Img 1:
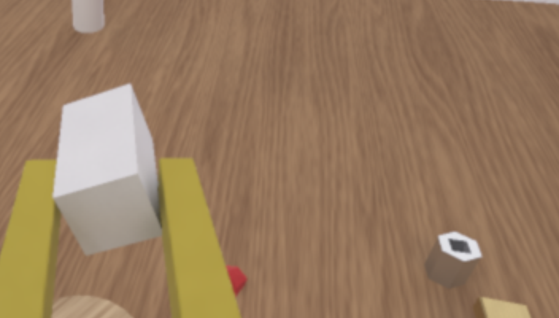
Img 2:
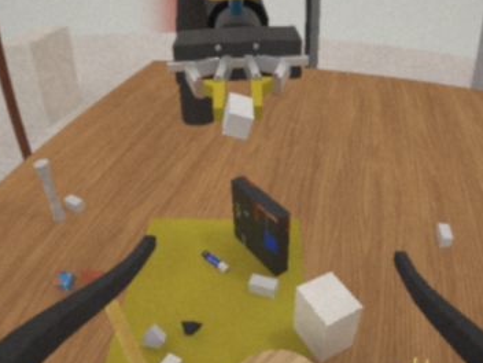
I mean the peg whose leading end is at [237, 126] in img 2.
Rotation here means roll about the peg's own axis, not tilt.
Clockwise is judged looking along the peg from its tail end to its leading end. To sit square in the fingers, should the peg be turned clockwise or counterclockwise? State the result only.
Clockwise
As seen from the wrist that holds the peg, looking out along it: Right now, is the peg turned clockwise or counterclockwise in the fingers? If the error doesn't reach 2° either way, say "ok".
Counterclockwise
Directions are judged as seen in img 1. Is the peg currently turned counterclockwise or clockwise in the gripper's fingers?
Counterclockwise
